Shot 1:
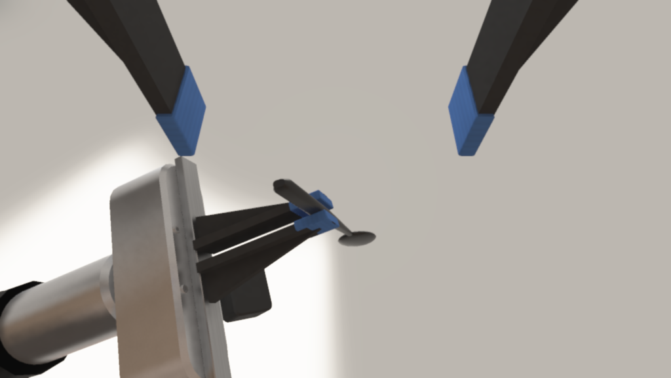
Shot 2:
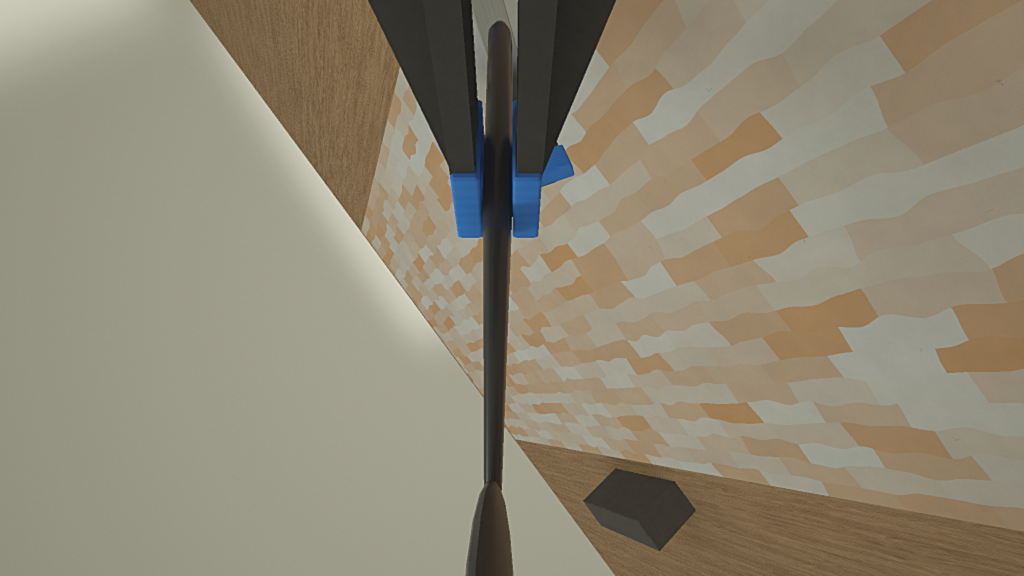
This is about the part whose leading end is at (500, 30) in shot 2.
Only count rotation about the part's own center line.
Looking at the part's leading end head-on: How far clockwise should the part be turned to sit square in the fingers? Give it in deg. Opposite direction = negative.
-6.9
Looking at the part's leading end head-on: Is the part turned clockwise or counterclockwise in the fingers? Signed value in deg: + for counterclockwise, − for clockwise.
-6.9
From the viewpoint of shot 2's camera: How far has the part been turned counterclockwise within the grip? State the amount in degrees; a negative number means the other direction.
6.9
